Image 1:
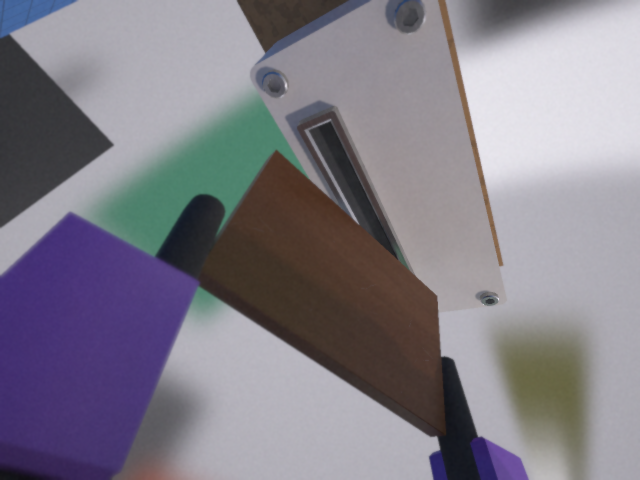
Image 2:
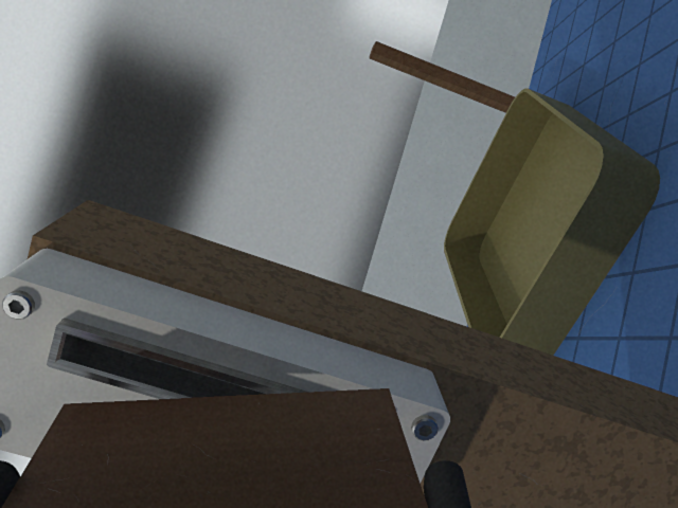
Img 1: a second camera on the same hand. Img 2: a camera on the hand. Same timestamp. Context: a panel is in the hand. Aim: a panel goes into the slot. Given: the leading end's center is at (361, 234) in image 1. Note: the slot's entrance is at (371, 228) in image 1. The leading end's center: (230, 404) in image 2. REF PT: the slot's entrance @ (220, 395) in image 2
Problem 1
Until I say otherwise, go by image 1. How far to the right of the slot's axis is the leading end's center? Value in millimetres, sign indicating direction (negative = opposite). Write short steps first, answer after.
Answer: Leading end at (361, 234), slot at (371, 228)
Gap along the axis ≈ 5.0 mm
Pushed straight in, it lands at (363, 223)
Its miss has a component of 8.6 px left
Scale that way ≈ 3.27 px/mm
Offset = 8.6 / 3.27 = 2.6 mm
Answer: -2.6
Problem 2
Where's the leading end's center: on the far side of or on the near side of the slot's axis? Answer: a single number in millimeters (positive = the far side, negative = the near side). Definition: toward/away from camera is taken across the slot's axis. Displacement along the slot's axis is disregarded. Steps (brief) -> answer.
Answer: Image 1: leading end at (361, 234), slot at (371, 228)
Image 2: leading end at (230, 404), slot at (220, 395)
Let g be the gap along the axis, d the offset away from image 1's camera, and s the offset to the right in image 1
s ≈ -2.6 mm
In image 1 it looks 2.2 mm out along the axis: 0.67 g + 0.74 d + 0.01 s = 2.2
In image 2 it looks 1.4 mm out along the axis: 0.53 g - 0.44 d + 0.72 s = 1.4
Solving: g = 5.0 mm, d = -1.5 mm
Answer: -1.5
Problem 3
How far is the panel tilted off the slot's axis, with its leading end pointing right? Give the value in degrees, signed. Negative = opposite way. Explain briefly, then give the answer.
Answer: Leading end at (361, 234)
30 mm back along its center line: (346, 317)
If it were straight, that would be at (349, 321)
The difference has a component of 3.4 px left
At about 4.3 px/mm, that's 3.4 / 4.3 = 0.8 mm
Its back end leans asin(0.8 / 30) = 2° that way, so its leading end points right
Answer: 2
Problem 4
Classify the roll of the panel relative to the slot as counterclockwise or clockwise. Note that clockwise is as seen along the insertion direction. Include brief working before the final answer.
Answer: Across its leading end, its midline runs from (271, 154) to (431, 297)
Matched to the slot, that would run from (307, 130) to (398, 306)
So it's rolled about 20° counterclockwise
Answer: counterclockwise
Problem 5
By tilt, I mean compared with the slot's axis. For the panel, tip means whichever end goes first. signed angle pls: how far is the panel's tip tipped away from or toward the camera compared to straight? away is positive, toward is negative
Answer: +3°
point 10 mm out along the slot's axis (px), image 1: (368, 251)
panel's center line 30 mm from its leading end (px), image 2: (218, 502)
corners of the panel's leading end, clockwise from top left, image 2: (64, 403), (388, 387), (388, 404), (67, 421)
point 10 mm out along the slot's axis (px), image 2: (214, 420)
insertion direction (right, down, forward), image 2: [-0.05, -0.31, 0.95]
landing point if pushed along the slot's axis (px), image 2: (233, 391)
